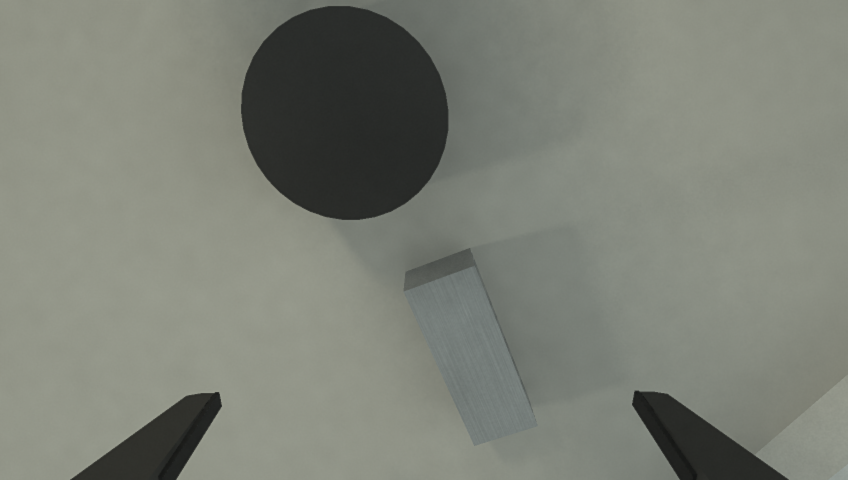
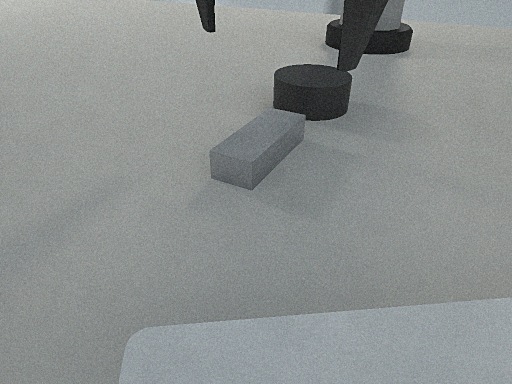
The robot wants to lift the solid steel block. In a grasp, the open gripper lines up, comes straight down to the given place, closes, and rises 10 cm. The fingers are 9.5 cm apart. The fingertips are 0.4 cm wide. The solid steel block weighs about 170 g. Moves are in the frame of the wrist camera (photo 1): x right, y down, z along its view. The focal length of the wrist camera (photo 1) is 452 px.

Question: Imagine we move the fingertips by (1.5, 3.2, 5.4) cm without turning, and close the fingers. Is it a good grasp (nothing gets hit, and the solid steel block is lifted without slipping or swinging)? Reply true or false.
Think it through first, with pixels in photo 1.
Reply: Open fingertips: (334, 435) and (605, 434)
Their height above the table: 1.1 cm
Way in: clear.
The fingers overlap it by 0.4 cm from their tips.
They only catch its edge, so the first finger pushes it aside.
Answer: false
